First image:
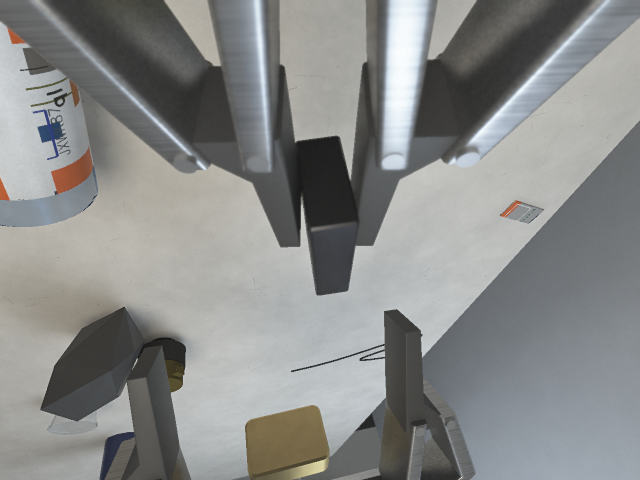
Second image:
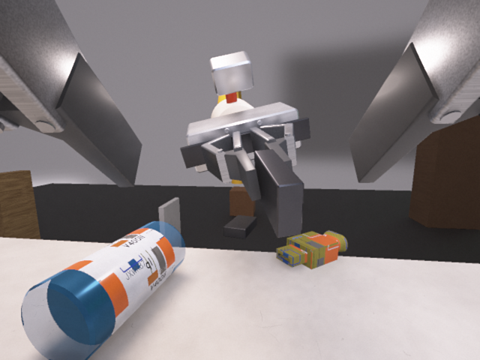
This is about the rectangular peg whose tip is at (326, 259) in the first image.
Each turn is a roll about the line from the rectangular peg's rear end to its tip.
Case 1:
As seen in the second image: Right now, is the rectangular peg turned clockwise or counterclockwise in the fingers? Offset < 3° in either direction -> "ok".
Clockwise

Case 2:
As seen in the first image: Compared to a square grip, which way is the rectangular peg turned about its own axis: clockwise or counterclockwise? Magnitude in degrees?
Counterclockwise, 8°

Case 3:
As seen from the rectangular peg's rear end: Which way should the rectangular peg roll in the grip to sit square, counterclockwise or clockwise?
Clockwise

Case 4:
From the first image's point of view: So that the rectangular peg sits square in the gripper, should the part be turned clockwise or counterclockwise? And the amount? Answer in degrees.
Clockwise, 8°
